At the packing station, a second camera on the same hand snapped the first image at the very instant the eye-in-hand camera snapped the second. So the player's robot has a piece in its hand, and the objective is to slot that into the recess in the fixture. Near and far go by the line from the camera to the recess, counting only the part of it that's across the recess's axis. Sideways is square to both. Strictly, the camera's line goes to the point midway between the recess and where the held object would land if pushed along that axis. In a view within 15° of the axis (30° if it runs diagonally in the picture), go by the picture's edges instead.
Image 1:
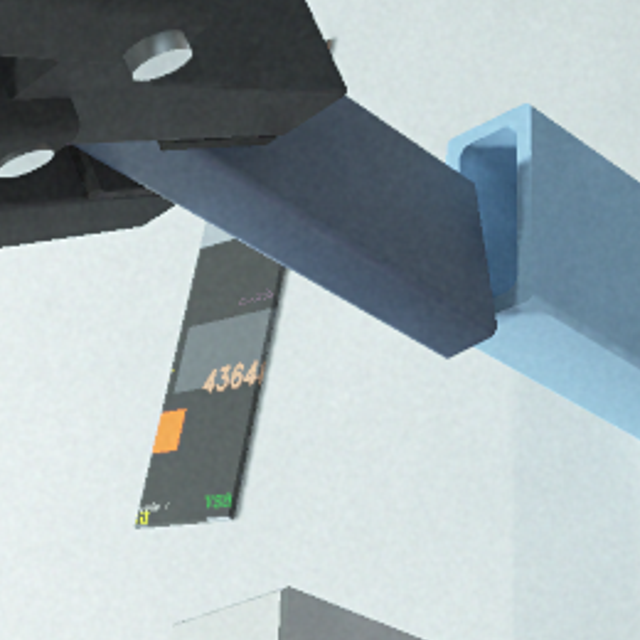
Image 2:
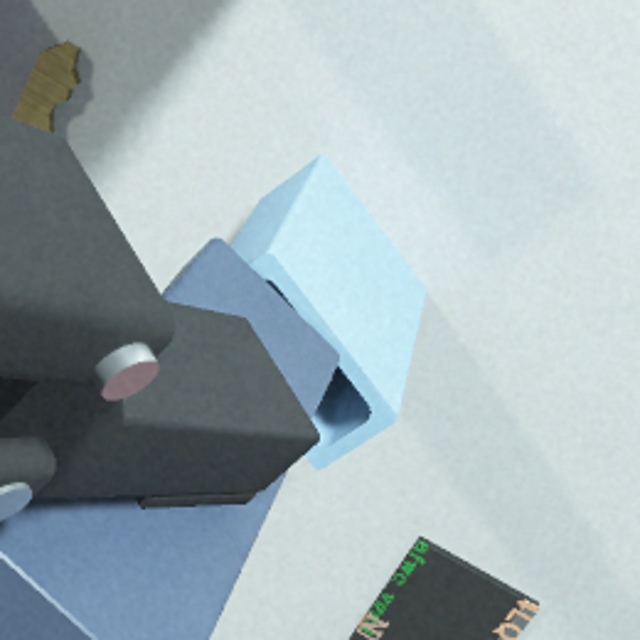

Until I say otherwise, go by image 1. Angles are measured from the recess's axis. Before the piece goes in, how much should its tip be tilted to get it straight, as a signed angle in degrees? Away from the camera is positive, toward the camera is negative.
-3°

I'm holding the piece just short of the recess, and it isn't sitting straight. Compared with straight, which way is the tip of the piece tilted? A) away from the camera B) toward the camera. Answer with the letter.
A

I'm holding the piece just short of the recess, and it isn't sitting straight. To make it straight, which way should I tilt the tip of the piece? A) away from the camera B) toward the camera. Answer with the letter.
B

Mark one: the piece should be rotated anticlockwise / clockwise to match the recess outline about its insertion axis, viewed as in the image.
clockwise

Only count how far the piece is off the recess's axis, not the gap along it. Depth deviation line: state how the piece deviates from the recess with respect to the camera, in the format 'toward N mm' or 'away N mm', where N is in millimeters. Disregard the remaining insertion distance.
toward 4.6 mm

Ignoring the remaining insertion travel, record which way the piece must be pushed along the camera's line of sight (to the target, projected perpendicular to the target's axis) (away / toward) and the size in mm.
Away, 4.6 mm

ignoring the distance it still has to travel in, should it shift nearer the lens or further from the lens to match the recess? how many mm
further from the lens, 4.6 mm

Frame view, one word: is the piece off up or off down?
down

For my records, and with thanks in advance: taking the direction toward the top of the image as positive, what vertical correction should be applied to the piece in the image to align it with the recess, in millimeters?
+7.1 mm
